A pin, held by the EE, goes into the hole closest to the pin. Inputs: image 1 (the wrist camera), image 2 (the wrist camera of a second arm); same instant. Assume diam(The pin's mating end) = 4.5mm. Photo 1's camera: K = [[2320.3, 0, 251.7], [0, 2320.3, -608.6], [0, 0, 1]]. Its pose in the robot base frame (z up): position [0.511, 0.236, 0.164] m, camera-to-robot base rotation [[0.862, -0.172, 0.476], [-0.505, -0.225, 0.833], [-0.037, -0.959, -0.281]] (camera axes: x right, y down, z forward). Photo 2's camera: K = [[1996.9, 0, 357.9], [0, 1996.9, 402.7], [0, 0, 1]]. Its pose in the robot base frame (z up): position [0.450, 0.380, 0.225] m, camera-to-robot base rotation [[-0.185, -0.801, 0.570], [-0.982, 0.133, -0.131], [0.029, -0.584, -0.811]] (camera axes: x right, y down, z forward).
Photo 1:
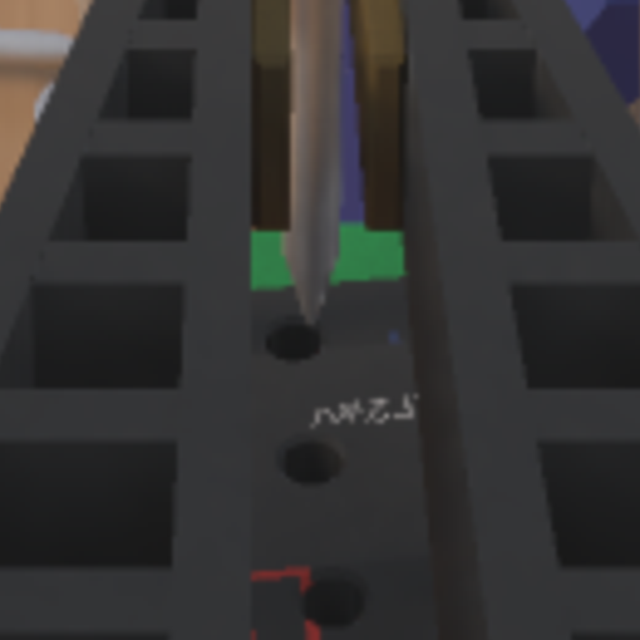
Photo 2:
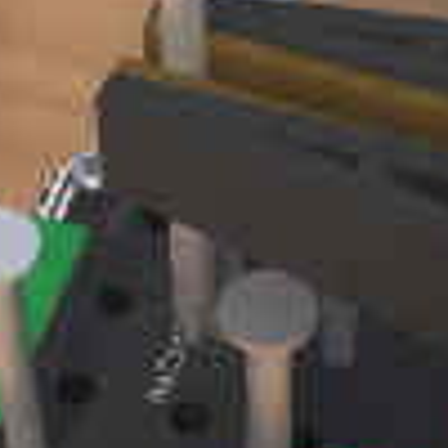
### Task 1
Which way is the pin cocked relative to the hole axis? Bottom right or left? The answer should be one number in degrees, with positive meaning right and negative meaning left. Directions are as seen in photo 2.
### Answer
-1
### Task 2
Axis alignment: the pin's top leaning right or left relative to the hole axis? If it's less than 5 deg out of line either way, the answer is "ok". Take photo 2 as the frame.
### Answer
ok
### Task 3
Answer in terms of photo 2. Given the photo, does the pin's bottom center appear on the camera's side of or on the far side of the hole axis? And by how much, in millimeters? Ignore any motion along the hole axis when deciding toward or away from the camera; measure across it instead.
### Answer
0.2 mm to the camera's side
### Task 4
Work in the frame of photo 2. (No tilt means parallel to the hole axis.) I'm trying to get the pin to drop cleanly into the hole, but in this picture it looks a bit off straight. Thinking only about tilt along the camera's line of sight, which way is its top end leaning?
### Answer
Away from the camera
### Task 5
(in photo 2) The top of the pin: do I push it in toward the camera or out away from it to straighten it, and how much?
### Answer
In toward the camera, 2 degrees
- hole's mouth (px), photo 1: (311, 458)
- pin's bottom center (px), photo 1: (310, 323)
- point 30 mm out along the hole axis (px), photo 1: (299, 131)
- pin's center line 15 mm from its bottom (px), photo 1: (312, 155)
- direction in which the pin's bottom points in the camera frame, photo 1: [0.00, 0.96, 0.28]
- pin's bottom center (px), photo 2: (195, 346)
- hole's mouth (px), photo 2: (190, 414)
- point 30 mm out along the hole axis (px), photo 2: (179, 253)
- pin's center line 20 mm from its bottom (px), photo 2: (190, 227)
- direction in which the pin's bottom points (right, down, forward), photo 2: [-0.04, 0.61, 0.79]
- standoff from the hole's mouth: 13.5 mm
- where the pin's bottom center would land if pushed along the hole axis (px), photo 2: (199, 415)
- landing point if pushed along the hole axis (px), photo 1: (315, 467)
